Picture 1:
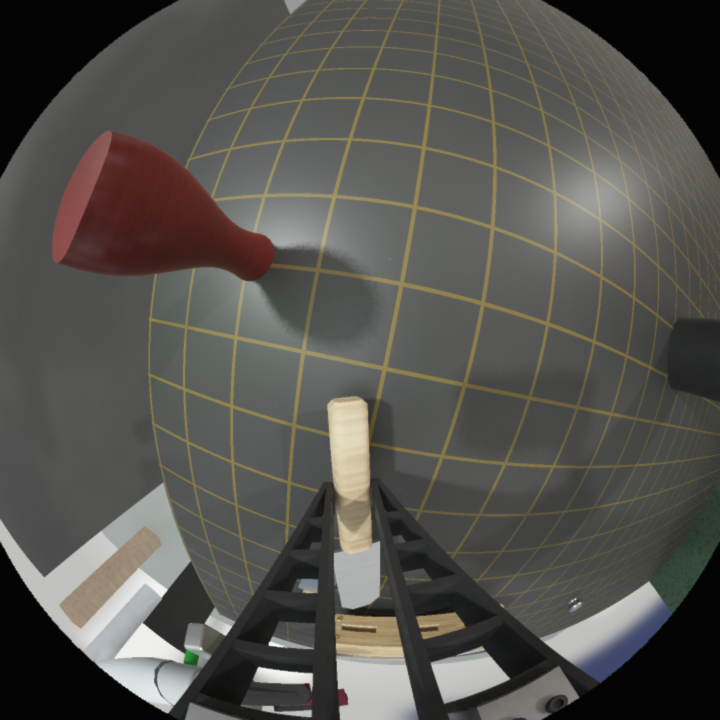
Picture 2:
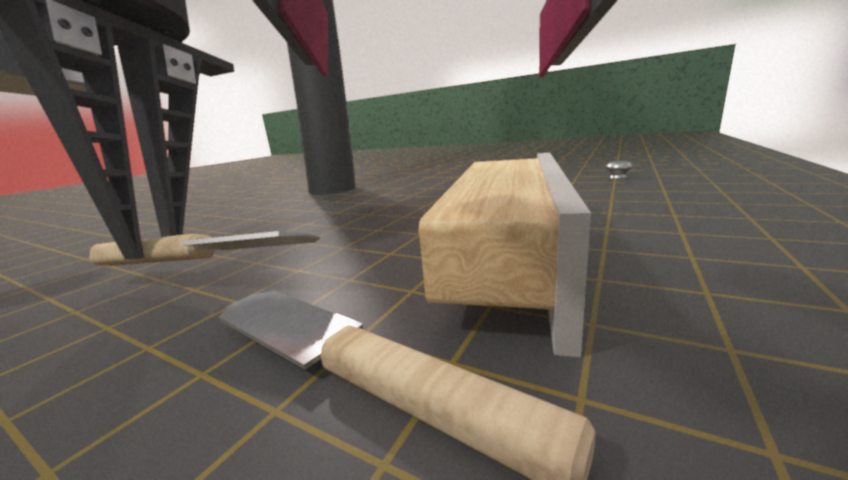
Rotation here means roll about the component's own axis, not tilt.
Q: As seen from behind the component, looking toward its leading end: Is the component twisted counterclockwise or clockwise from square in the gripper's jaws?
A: Counterclockwise

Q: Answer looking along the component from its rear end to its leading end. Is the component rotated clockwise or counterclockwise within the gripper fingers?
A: Counterclockwise

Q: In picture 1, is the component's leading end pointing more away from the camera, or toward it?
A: Away

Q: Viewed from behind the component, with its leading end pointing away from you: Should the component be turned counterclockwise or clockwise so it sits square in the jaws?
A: Clockwise
